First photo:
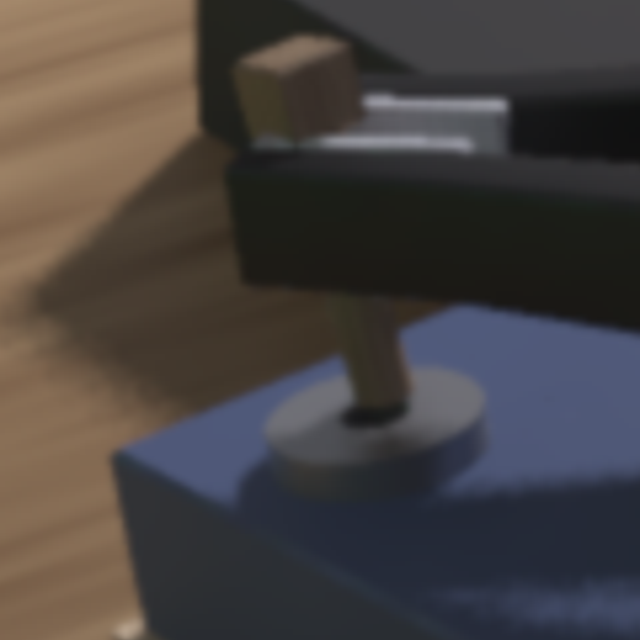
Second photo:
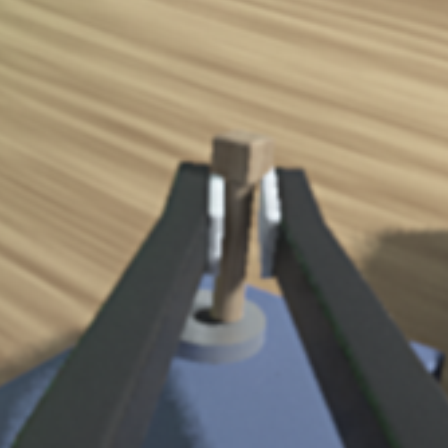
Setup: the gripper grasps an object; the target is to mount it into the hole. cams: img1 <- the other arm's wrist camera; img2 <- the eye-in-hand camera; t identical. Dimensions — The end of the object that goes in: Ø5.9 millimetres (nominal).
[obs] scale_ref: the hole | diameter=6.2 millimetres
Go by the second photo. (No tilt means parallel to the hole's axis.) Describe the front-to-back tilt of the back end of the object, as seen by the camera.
Leaning away from the camera
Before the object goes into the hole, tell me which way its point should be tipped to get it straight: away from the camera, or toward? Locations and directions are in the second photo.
Away
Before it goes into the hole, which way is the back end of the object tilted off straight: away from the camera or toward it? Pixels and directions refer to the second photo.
The back end is tilted 6° away from the camera.
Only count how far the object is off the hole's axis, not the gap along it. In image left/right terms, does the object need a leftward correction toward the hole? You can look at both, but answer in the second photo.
Yes
